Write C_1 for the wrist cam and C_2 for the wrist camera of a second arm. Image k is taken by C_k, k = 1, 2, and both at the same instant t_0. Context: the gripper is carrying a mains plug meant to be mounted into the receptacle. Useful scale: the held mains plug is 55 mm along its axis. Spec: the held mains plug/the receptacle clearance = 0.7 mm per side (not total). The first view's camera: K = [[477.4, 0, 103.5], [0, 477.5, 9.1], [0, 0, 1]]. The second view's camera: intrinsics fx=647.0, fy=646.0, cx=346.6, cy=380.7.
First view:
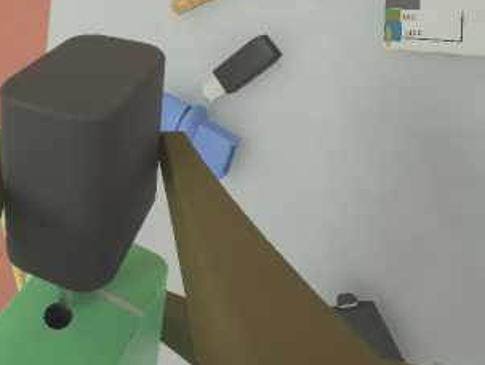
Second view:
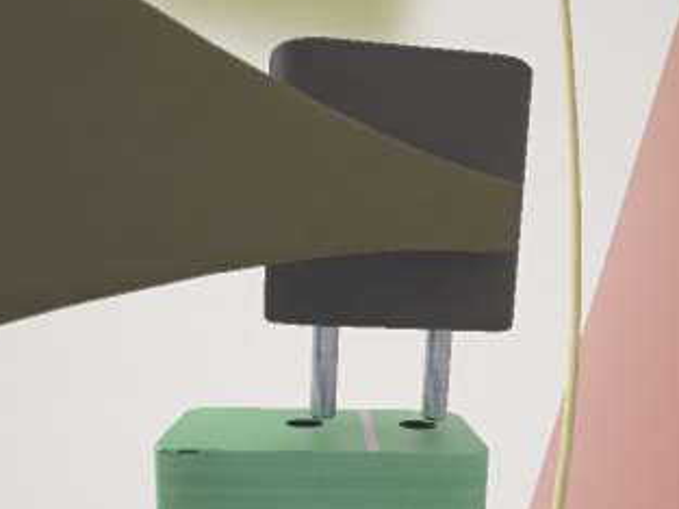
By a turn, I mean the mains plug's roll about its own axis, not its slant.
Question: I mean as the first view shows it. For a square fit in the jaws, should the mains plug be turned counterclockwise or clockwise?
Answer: Counterclockwise
